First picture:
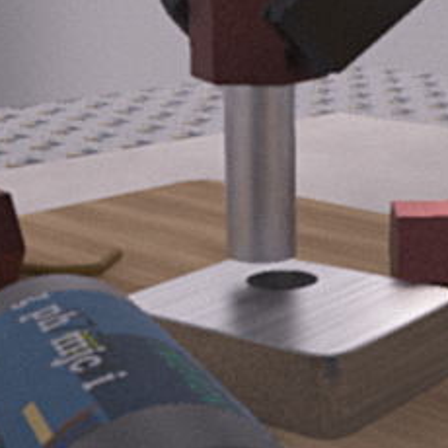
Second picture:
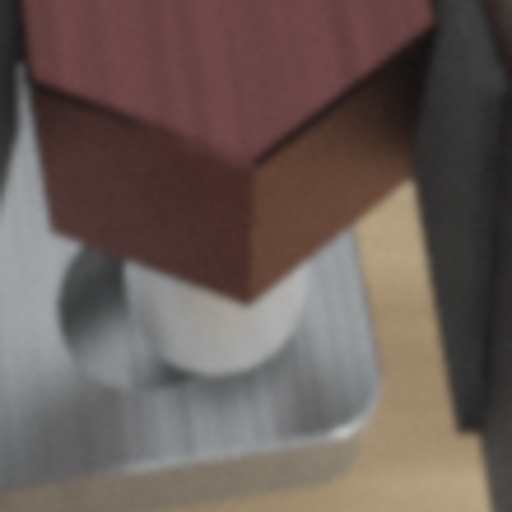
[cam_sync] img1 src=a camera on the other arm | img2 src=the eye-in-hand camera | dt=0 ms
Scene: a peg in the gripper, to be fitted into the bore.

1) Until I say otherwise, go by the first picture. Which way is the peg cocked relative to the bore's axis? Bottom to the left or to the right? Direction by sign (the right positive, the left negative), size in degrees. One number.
-1
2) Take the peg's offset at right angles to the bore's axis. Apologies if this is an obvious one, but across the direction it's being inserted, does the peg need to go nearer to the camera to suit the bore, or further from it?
nearer
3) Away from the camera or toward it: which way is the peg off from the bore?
away
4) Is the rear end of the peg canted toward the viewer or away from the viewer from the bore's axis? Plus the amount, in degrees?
toward, 1 deg
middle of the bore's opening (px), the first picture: (282, 279)
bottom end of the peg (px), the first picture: (261, 253)
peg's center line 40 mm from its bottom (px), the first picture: (258, 40)
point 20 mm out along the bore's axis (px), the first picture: (279, 172)
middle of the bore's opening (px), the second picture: (144, 303)
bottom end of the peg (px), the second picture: (215, 287)
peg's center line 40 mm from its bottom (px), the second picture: (217, 65)
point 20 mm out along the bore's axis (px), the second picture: (141, 209)
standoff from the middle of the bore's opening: 4 mm
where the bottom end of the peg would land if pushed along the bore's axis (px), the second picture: (215, 303)
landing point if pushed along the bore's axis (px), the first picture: (262, 273)
